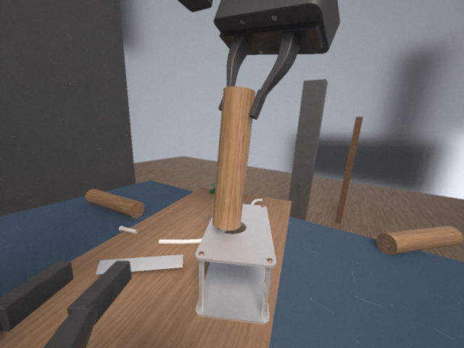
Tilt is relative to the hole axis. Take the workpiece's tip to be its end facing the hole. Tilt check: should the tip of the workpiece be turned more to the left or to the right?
right
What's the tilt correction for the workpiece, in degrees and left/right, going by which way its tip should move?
3° right
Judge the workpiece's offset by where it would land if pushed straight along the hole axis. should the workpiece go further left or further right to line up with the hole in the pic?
further right
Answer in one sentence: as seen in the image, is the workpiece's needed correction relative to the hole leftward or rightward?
Its needed correction is rightward.
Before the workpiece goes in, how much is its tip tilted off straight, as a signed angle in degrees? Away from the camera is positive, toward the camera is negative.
-4°
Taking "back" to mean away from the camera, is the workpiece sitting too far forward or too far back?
too far forward
